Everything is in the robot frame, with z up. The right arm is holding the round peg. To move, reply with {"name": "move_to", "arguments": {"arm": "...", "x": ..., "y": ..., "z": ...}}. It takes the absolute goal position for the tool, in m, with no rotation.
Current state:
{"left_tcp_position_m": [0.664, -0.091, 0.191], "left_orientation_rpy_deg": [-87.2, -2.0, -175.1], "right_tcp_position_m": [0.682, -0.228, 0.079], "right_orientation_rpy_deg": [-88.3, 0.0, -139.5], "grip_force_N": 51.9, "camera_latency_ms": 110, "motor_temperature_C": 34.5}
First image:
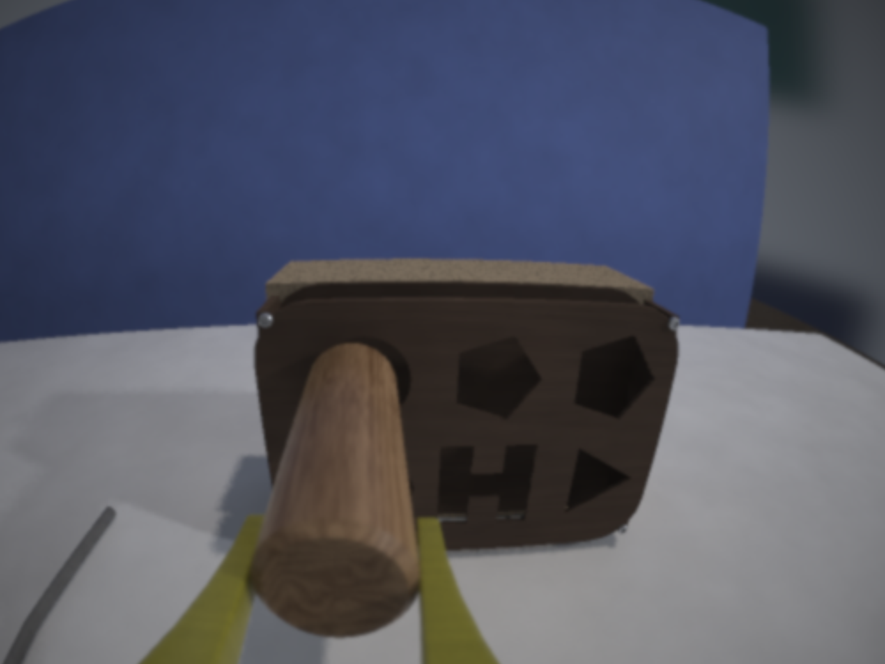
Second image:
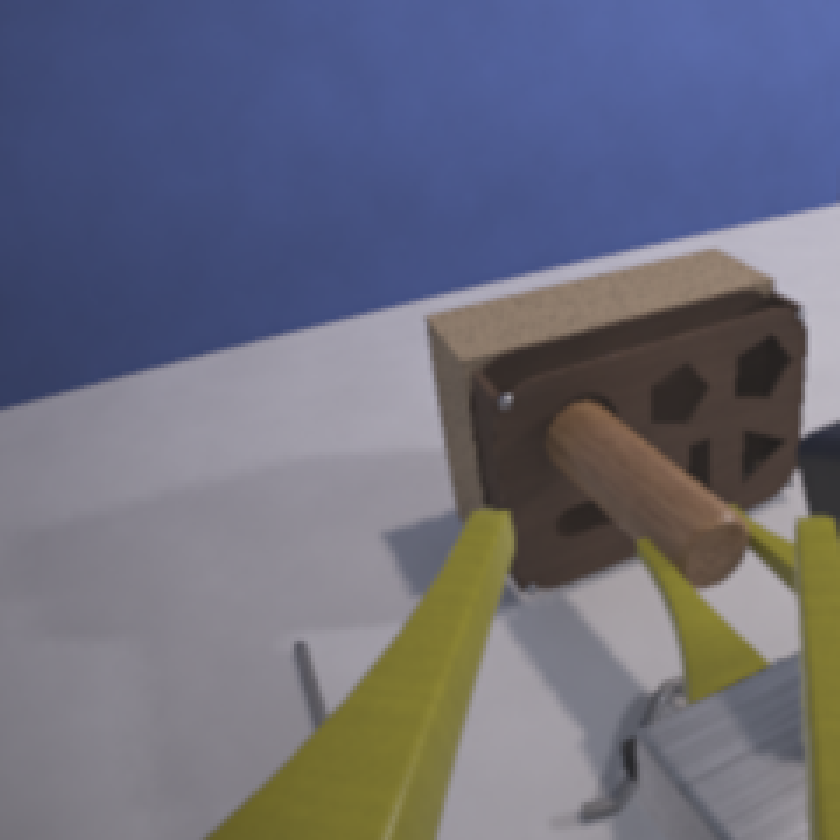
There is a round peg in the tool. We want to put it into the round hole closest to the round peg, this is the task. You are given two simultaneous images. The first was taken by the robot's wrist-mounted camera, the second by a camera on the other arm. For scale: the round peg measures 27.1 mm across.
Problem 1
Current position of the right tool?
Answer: [0.682, -0.228, 0.079]

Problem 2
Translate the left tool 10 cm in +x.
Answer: {"name": "move_to", "arguments": {"arm": "left", "x": 0.764, "y": -0.091, "z": 0.191}}
